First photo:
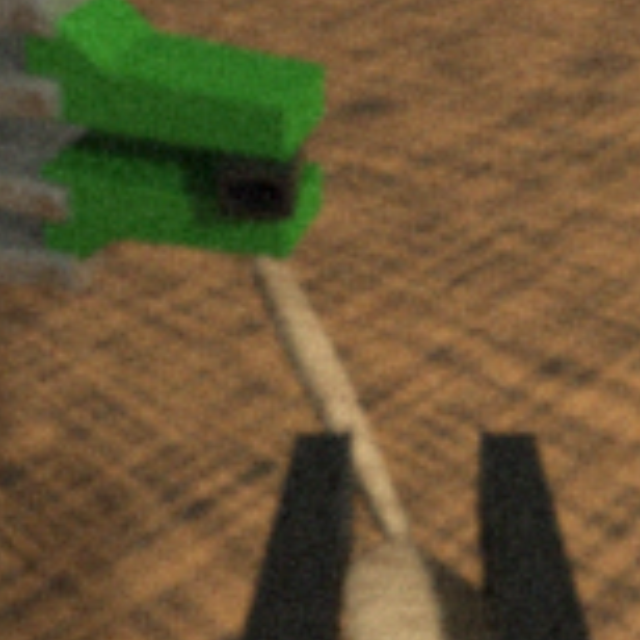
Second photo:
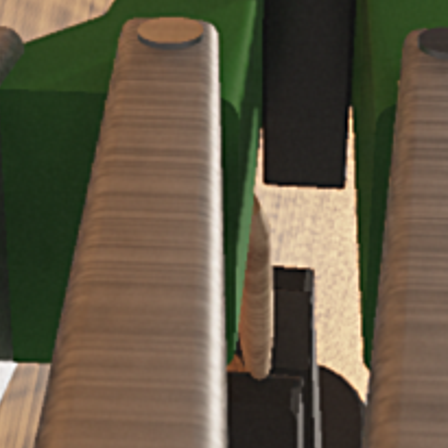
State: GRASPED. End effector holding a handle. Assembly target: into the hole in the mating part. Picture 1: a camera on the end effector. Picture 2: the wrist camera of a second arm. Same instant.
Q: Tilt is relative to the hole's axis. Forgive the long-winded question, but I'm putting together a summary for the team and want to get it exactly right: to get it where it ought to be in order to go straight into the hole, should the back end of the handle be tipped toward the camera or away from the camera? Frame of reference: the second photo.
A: Toward
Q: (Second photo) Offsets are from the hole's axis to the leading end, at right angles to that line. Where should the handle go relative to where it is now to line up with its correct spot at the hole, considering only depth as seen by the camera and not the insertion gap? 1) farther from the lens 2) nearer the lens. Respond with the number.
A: 2
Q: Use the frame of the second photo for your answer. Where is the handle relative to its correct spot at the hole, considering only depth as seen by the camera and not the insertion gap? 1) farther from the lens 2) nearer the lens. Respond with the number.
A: 1
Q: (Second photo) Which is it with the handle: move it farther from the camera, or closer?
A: Move it closer to the camera, 3.3 mm.
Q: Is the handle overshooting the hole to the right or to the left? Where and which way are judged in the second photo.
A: left
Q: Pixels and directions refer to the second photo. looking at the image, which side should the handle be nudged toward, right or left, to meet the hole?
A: right
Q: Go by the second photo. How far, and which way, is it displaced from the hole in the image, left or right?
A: 6.9 mm left
